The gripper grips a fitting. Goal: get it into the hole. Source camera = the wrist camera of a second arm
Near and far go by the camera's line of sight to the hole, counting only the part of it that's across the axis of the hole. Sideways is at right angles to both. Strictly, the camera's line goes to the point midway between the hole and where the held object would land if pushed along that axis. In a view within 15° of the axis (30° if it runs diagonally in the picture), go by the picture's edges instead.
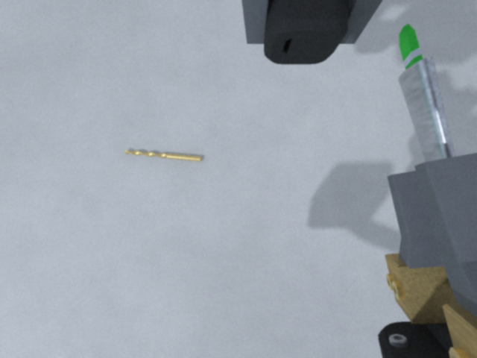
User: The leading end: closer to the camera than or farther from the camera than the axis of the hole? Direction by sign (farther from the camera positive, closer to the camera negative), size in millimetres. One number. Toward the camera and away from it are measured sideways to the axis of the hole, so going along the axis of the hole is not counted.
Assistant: -3.4
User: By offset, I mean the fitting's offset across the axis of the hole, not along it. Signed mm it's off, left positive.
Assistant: -31.6 mm
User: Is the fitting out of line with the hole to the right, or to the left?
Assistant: right
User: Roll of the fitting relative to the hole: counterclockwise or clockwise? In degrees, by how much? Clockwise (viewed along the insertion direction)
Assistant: counterclockwise, 17.5°
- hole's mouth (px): [287, 46]
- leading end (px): [402, 29]
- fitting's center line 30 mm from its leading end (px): [433, 139]
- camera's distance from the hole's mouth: 9.0 cm
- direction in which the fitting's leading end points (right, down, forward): [-0.23, -0.97, 0.05]
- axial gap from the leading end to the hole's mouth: 3.8 mm
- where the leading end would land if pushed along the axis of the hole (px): [402, 15]
